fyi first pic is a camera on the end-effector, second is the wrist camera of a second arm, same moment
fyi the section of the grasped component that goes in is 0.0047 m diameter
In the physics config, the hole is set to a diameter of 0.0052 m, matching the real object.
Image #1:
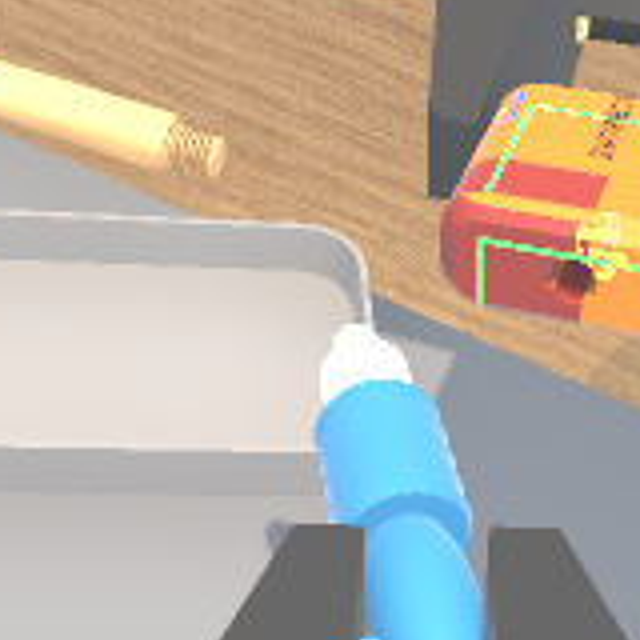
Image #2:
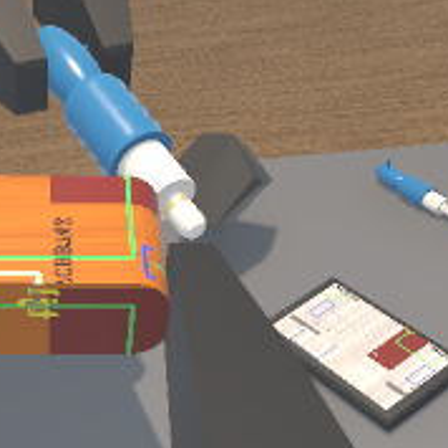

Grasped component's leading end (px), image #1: (353, 337)
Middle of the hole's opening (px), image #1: (572, 281)
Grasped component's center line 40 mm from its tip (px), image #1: (415, 577)
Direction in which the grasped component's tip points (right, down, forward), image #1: [-0.16, -0.67, 0.73]
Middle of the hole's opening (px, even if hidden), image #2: (58, 204)
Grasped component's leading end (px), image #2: (196, 231)
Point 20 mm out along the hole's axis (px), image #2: (59, 125)
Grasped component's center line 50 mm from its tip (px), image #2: (55, 54)
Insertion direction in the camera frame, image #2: [-0.02, 0.73, -0.68]
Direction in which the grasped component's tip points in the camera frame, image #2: [0.45, 0.72, -0.53]
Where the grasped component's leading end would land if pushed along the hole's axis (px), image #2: (199, 249)
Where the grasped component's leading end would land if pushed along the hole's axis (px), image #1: (366, 313)

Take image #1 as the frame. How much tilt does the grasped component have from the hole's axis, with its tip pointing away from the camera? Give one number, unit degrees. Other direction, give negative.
17

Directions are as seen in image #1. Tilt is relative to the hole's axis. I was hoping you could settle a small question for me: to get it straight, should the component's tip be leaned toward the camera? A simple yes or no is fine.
Yes

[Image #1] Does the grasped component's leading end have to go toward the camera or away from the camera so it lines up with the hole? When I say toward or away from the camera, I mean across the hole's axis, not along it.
Toward

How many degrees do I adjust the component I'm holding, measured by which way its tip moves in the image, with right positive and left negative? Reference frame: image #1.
24°

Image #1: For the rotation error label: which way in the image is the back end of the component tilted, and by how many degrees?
Right, 24°

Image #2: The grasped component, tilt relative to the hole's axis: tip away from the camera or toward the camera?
Away

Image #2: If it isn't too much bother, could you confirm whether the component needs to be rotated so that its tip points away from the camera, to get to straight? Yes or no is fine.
No

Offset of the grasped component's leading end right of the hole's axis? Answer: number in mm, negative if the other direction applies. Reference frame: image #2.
21

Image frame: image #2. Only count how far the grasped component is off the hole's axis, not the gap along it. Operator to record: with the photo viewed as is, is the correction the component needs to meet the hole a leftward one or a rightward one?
Leftward
